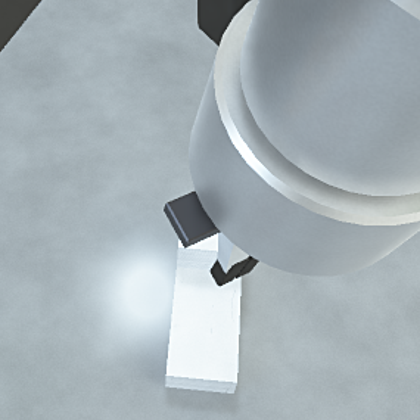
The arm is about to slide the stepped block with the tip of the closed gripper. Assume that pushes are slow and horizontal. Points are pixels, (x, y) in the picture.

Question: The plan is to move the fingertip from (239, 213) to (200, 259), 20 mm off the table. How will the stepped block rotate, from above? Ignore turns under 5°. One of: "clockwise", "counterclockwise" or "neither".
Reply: counterclockwise
